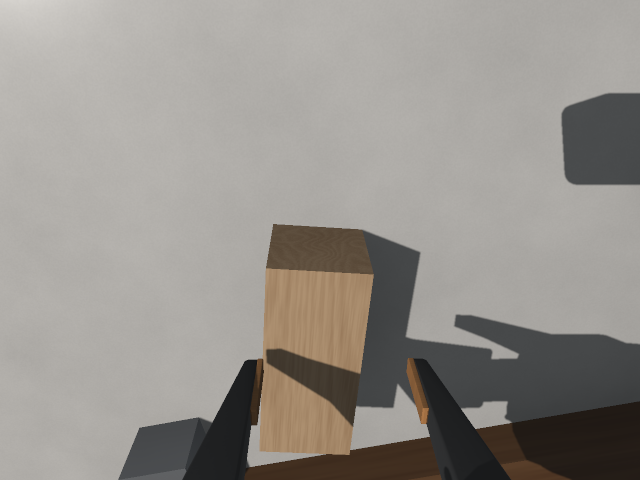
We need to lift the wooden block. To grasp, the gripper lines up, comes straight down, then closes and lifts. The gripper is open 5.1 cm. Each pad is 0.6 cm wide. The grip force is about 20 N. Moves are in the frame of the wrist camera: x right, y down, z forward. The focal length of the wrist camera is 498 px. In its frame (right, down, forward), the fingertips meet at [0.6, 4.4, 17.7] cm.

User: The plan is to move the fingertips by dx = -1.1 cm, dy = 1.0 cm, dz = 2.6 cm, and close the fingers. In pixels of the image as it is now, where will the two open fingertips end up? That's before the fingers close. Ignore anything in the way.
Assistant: [244, 373] and [370, 372]

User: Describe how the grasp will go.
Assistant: It's held firmly, and lifts cleanly.
